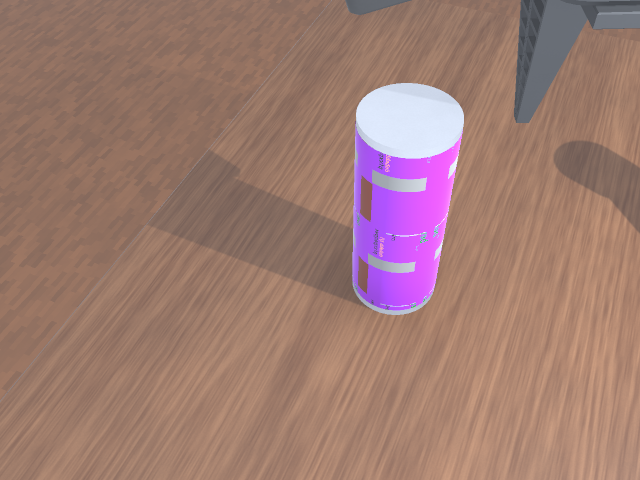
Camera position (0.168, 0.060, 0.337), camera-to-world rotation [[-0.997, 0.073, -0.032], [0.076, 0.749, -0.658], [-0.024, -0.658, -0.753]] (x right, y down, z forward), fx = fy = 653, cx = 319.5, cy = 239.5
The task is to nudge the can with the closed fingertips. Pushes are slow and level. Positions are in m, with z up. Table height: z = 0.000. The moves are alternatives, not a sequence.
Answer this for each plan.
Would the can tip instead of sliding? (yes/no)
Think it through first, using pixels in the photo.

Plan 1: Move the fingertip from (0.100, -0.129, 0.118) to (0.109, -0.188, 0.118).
Center of mass: (400, 209)
Path: (451, 233) to (410, 147)
The push is 0.118 m up, and the edge of the base is 0.026 m past the center of mass.
Tipping takes table friction over about 0.2, and most tables have more.
Answer: yes

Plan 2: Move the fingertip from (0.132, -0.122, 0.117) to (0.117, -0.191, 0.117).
Center of mass: (400, 209)
Path: (382, 251) to (392, 146)
The push is 0.117 m up, and the edge of the base is 0.026 m past the center of mass.
Tipping takes table friction over about 0.2, and most tables have more.
Answer: yes
